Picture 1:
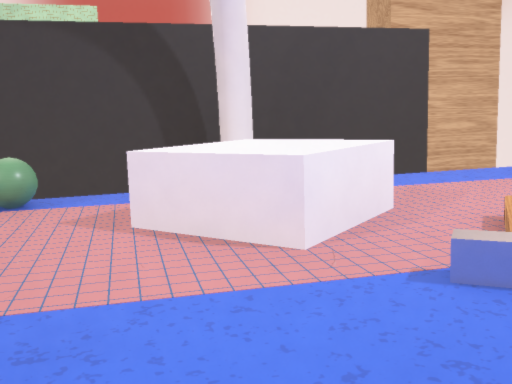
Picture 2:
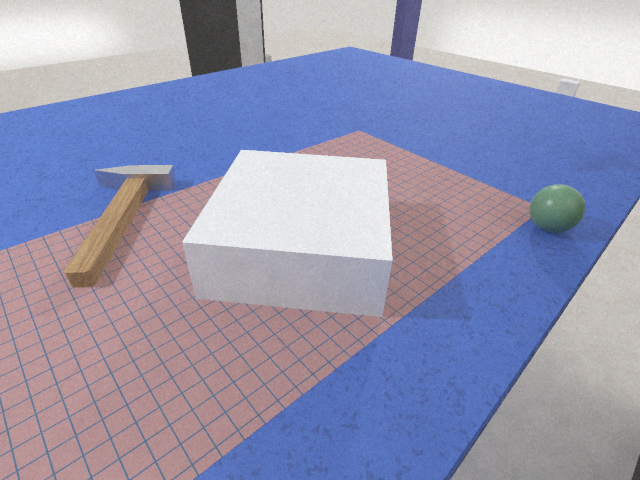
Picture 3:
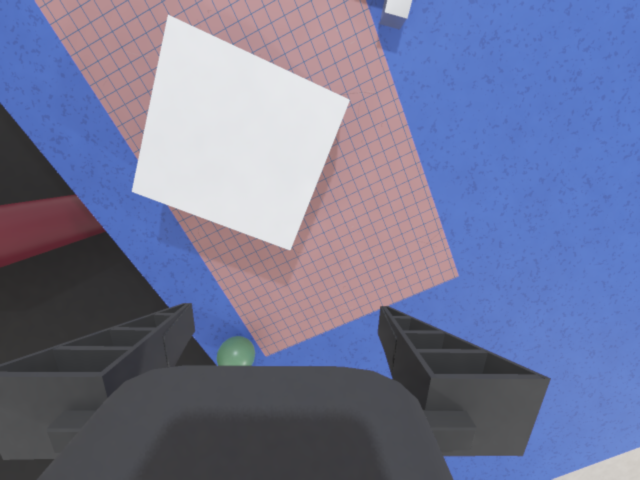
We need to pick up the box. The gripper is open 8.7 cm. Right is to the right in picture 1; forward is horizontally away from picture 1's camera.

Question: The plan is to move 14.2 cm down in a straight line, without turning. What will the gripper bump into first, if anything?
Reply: Nothing
